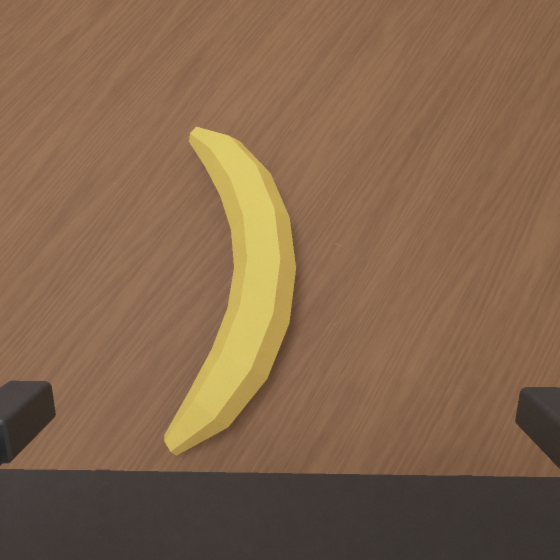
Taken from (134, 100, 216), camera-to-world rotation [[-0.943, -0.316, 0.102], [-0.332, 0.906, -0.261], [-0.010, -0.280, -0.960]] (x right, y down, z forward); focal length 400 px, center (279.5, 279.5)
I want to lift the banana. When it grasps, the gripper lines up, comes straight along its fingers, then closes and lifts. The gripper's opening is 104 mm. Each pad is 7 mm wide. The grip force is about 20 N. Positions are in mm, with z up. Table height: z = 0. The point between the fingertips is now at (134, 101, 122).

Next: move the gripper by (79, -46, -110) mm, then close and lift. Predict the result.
A finger hits the banana on the way in.

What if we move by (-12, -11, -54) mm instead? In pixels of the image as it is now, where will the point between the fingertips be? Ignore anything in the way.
(326, 382)

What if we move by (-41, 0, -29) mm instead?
(418, 450)

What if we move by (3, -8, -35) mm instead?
(283, 372)
